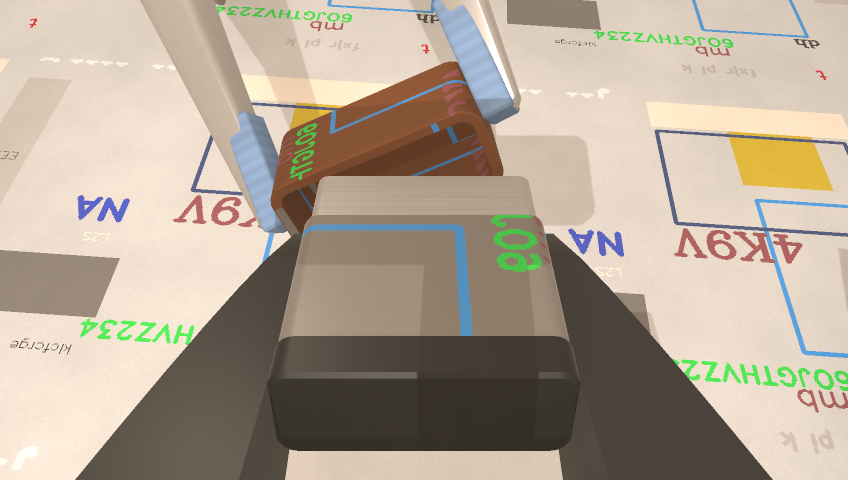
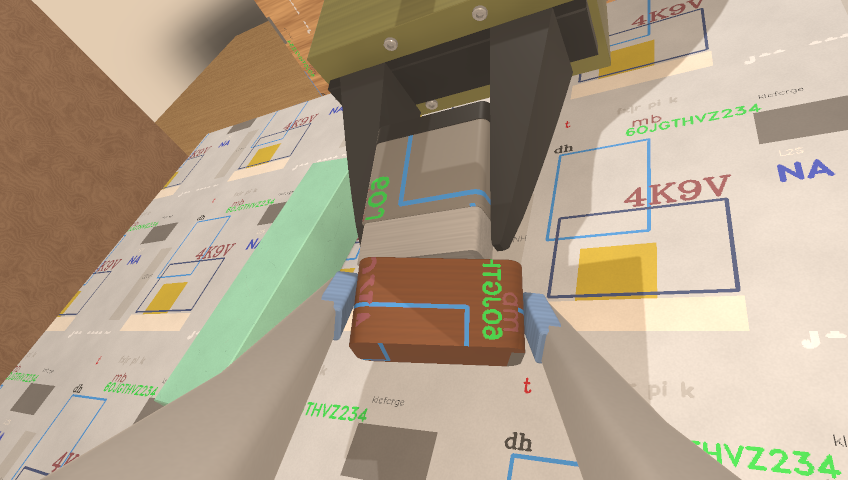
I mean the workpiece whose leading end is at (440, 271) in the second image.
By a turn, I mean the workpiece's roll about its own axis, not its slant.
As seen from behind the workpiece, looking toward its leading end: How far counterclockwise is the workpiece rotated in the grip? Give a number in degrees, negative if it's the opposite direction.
+7
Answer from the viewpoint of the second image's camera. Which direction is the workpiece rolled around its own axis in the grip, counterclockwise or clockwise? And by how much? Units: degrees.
Counterclockwise, 7°
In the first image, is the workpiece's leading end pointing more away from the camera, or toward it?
Toward
